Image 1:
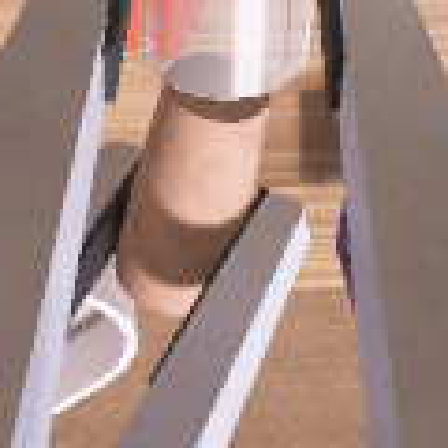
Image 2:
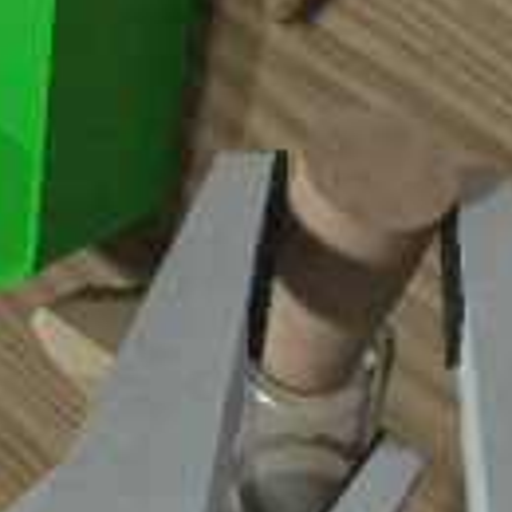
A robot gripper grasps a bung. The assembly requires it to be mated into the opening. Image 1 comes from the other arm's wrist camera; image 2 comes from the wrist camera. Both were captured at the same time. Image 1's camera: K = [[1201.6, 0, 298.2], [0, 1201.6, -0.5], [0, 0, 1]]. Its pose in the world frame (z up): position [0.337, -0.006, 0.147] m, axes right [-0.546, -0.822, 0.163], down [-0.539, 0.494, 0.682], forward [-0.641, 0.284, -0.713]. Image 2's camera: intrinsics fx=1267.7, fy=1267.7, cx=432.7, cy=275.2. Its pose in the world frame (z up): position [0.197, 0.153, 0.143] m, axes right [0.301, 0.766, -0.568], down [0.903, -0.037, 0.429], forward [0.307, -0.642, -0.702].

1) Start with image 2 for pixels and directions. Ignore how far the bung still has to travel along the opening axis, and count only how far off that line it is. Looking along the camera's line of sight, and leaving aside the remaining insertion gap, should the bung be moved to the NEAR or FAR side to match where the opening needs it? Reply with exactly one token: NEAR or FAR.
FAR
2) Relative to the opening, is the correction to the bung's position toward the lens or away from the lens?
Away from the lens
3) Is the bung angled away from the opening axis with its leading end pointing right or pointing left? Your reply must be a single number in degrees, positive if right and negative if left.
-11
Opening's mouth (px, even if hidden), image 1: (224, 52)
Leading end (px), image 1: (218, 86)
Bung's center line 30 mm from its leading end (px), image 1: (176, 258)
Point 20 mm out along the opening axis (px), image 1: (219, 185)
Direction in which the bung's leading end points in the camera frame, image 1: [0.22, -0.80, -0.56]
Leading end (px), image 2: (307, 343)
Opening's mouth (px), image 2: (313, 342)
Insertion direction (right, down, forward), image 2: [-0.12, 0.60, 0.79]
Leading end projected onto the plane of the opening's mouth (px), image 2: (306, 358)
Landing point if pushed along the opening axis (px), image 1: (219, 63)
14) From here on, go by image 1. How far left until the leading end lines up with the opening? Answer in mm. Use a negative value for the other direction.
-0.6
